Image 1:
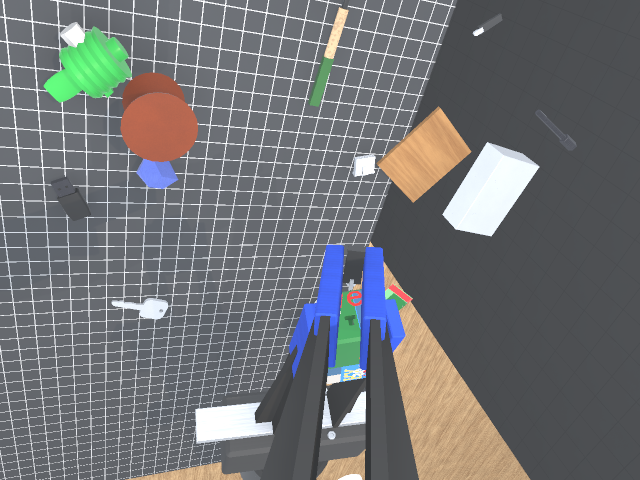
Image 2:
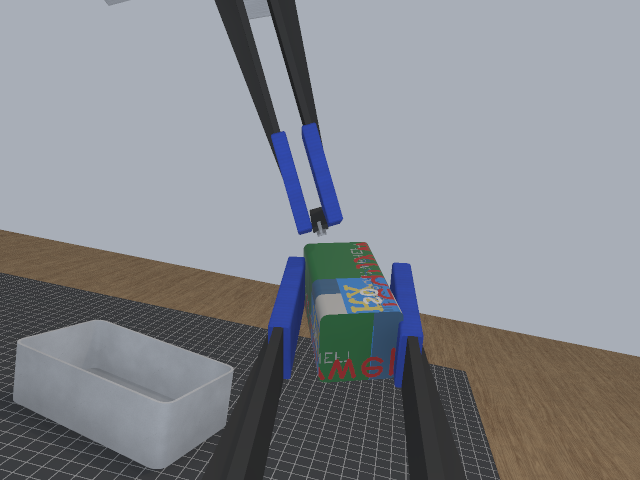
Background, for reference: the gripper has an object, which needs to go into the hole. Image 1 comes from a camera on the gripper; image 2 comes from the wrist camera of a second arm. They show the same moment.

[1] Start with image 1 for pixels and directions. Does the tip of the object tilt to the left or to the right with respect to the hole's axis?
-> Left
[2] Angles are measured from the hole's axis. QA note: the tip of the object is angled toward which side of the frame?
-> Left
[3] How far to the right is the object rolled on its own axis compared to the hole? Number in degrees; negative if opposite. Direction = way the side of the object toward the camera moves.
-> -16
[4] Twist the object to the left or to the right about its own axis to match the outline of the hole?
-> Right
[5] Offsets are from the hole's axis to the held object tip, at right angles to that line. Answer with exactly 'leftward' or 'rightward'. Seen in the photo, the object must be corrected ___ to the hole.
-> rightward
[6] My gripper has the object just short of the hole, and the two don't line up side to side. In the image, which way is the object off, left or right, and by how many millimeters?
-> Left, 1 mm
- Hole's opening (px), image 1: (350, 320)
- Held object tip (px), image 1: (350, 287)
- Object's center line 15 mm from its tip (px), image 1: (354, 265)
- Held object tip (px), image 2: (321, 232)
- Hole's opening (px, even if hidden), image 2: (335, 263)
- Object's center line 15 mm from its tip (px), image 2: (318, 219)
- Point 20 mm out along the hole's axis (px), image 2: (327, 240)
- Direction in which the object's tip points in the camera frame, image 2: [0.10, 0.42, -0.90]
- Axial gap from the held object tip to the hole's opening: 28 mm
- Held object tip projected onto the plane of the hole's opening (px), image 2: (331, 264)
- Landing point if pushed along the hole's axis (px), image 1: (347, 320)
